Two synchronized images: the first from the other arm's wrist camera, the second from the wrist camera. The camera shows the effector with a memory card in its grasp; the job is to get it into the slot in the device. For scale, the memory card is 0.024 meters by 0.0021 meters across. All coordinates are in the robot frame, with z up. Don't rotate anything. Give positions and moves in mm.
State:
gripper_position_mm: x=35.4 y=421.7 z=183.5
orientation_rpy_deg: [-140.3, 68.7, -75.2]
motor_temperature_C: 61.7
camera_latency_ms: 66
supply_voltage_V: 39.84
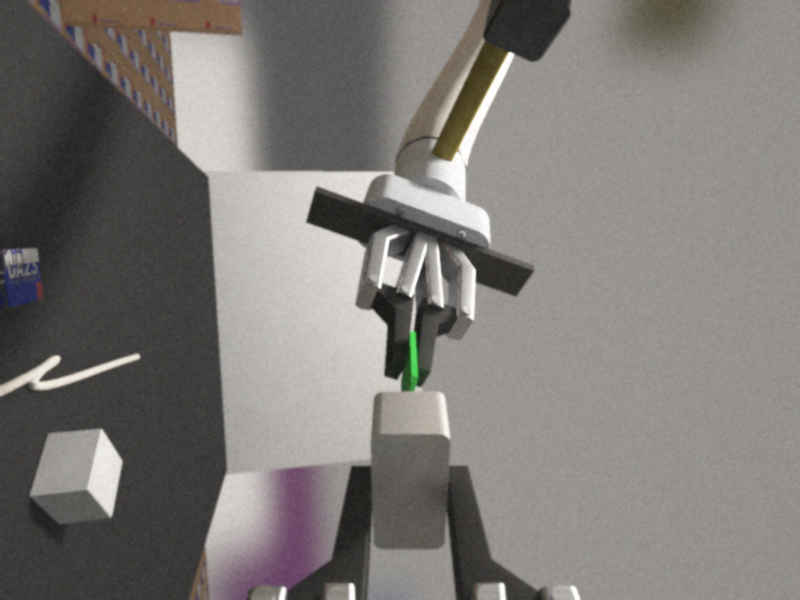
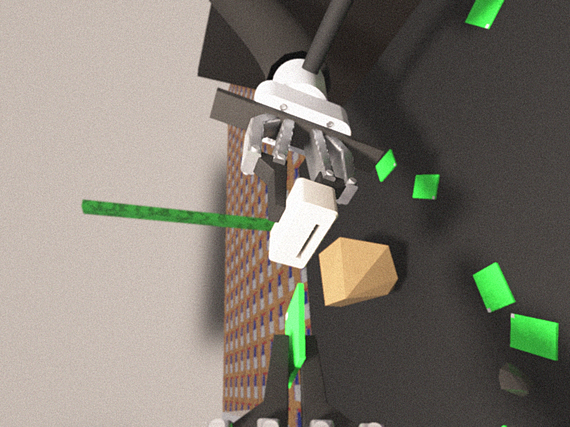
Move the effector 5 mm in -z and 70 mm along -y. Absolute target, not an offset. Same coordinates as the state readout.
x=35.4 y=351.7 z=178.5
